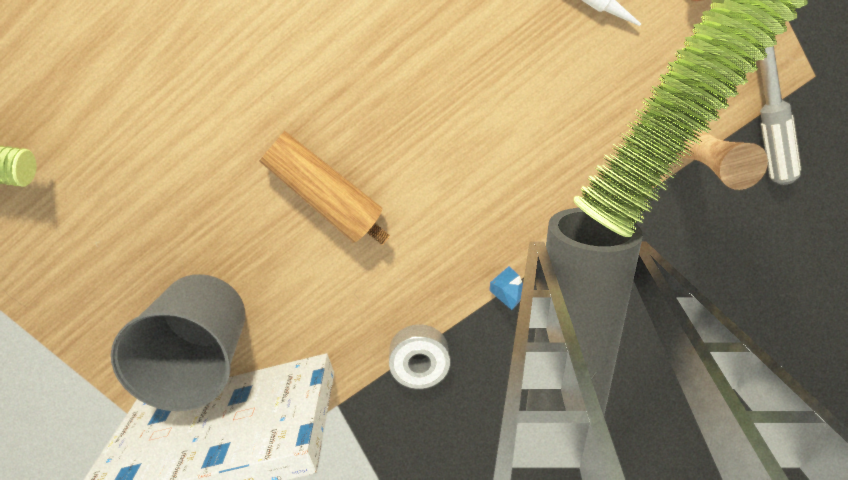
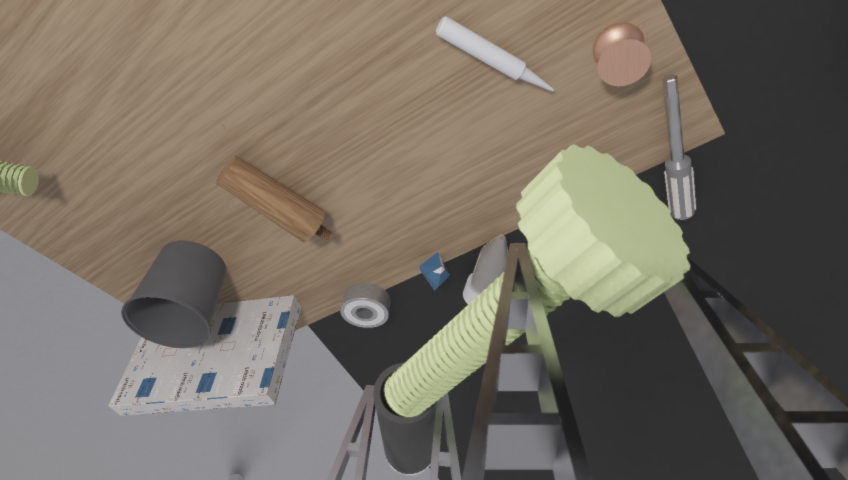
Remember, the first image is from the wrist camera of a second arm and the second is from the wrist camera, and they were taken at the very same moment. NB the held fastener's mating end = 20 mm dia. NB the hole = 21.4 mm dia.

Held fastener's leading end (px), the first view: [601, 218]
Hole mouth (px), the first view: [594, 228]
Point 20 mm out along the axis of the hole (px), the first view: [605, 165]
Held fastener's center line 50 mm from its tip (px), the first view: [714, 61]
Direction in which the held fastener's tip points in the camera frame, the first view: [-0.50, 0.81, 0.31]
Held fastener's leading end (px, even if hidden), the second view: [404, 395]
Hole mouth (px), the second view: [405, 392]
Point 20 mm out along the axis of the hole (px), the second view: [403, 372]
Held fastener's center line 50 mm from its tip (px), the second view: [471, 338]
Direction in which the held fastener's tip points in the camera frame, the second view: [-0.51, 0.58, 0.64]
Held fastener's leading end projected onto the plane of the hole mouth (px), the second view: [404, 399]
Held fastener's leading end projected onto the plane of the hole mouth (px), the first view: [598, 233]
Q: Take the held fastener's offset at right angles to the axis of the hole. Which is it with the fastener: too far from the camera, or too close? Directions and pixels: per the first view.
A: Too close to the camera, 3 mm.
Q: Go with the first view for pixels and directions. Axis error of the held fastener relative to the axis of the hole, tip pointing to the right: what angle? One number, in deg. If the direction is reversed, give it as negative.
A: -26
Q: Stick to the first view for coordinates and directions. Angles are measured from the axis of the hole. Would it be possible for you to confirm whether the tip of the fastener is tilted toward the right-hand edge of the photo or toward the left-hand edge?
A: It is tilted toward the left-hand edge.
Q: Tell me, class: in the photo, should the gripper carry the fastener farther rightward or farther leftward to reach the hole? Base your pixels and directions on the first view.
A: It should carry it farther leftward.
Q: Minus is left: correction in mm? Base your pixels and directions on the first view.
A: -1 mm
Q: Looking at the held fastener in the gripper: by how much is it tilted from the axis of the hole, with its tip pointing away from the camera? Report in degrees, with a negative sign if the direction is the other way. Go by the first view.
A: -19
